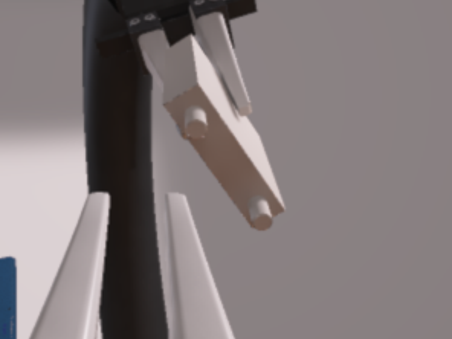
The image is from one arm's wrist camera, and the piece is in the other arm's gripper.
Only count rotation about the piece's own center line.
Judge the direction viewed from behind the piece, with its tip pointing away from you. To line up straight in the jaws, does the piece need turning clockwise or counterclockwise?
Counterclockwise
